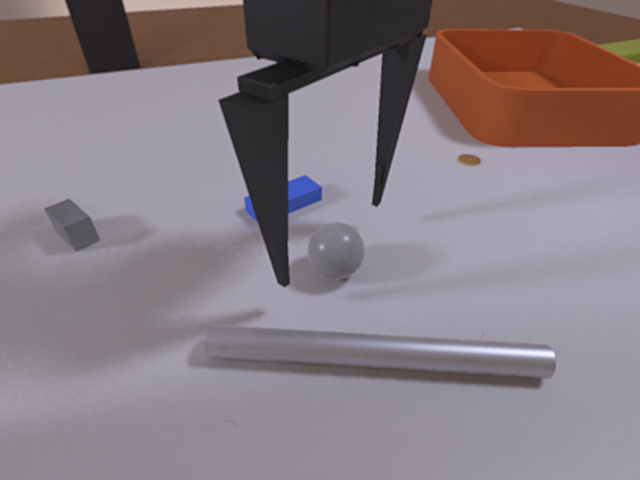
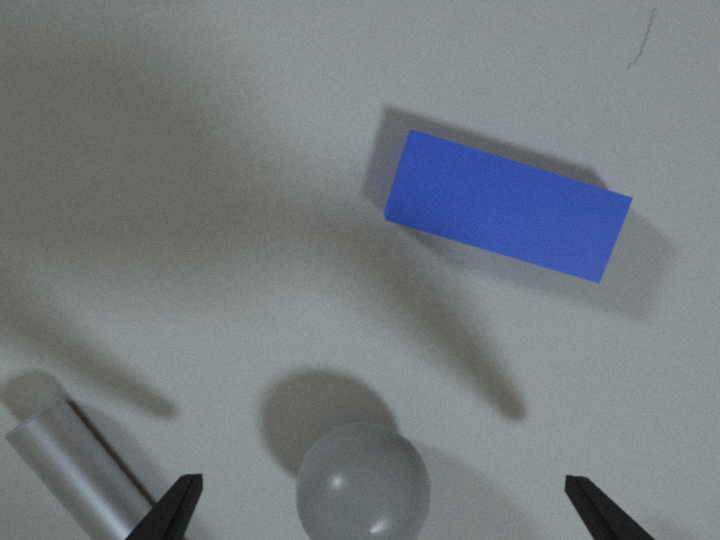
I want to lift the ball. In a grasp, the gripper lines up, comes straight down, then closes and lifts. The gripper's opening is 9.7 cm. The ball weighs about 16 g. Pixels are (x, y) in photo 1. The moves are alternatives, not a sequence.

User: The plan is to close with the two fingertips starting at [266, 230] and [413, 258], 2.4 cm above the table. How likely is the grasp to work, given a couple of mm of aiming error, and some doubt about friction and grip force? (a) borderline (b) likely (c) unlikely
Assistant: a

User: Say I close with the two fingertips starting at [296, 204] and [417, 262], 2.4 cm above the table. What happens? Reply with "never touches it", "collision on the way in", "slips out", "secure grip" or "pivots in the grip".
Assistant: slips out

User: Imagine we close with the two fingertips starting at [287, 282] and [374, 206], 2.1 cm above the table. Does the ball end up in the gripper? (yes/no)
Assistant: yes
